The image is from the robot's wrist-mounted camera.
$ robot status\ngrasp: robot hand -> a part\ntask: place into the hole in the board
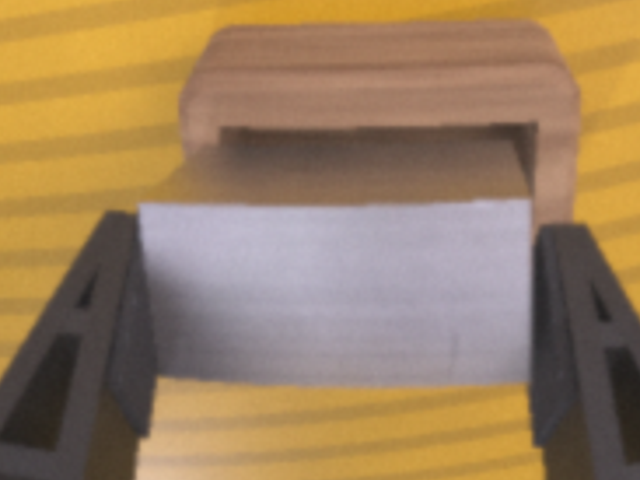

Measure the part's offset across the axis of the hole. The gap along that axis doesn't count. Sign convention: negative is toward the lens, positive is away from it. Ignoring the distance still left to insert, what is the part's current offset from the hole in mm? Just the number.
1.3
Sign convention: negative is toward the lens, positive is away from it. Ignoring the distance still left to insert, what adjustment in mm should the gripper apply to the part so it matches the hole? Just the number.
-1.3
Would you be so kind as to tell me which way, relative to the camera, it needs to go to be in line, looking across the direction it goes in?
Toward the camera
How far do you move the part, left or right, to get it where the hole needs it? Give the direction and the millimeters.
3.0 mm right
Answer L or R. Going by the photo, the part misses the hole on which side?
L
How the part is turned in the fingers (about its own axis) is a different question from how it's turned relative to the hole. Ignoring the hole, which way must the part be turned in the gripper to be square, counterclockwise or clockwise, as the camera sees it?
It must be turned clockwise in the gripper.
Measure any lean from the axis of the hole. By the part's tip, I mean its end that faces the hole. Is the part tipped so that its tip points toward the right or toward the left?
Its tip points toward the right.
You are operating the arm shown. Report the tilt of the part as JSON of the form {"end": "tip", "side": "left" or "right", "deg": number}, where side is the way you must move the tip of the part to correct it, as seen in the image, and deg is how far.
{"end": "tip", "side": "left", "deg": 4}
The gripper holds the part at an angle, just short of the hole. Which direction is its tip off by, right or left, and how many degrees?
Right, 4 degrees
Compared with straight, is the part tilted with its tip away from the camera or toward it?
It's tilted with its tip away from the camera.
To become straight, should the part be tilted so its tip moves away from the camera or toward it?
It should be tilted so its tip moves toward the camera.
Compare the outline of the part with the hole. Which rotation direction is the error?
Counterclockwise
